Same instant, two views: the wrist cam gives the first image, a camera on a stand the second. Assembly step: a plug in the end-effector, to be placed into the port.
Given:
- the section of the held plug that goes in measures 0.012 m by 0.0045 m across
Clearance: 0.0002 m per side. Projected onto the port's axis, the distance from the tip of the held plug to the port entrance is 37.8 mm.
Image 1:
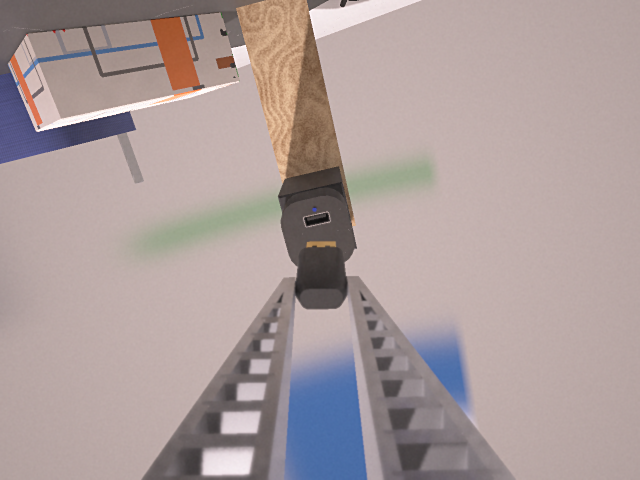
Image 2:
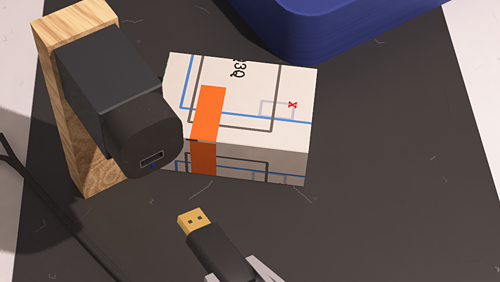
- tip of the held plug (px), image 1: (321, 246)
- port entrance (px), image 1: (316, 219)
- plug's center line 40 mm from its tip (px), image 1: (321, 289)
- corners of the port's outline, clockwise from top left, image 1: (303, 217), (328, 212), (330, 221), (306, 226)
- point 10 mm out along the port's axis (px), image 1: (316, 225)
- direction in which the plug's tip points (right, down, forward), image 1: [0.00, -0.36, 0.93]
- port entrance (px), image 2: (151, 159)
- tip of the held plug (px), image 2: (188, 214)
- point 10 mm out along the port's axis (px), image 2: (162, 173)
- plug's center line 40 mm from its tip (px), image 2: (234, 276)
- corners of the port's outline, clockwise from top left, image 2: (140, 161), (162, 150), (163, 156), (141, 167)
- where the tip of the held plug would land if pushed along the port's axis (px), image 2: (148, 159)
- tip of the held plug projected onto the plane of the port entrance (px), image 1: (321, 220)
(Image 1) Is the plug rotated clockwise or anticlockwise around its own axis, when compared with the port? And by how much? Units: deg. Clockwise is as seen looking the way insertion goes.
clockwise, 12 degrees
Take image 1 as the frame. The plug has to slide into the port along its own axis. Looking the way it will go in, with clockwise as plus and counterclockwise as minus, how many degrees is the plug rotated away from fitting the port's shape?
+12°
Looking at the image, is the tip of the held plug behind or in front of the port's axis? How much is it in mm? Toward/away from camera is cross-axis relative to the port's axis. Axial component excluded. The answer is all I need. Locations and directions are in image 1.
behind, 0.7 mm
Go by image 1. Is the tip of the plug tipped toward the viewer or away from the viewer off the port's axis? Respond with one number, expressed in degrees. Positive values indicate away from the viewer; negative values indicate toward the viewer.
-2
